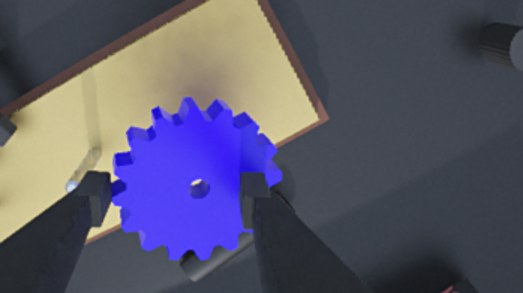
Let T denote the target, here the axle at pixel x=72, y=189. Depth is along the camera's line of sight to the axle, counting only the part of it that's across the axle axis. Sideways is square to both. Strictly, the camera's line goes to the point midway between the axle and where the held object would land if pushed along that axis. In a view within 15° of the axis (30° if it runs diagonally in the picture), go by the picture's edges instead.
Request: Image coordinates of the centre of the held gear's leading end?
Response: [192, 175]
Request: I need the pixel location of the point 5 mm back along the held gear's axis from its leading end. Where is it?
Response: [196, 182]
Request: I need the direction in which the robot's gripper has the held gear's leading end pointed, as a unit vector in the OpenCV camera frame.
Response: [-0.22, -0.26, 0.94]
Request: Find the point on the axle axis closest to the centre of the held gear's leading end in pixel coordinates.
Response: [66, 197]
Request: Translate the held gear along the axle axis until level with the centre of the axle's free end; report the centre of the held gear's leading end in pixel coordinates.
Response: [193, 167]
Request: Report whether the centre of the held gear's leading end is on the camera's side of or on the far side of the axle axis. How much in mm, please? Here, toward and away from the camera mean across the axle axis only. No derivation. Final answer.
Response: 22.6 mm to the camera's side
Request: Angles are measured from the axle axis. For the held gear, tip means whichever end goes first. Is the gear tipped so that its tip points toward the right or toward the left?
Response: Its tip points toward the left.
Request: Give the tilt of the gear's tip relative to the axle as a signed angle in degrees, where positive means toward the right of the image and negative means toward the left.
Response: -14°
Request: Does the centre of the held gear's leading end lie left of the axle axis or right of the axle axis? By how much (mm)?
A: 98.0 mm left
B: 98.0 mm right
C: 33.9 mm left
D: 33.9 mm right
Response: D
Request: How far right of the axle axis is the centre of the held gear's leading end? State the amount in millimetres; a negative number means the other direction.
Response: 33.9
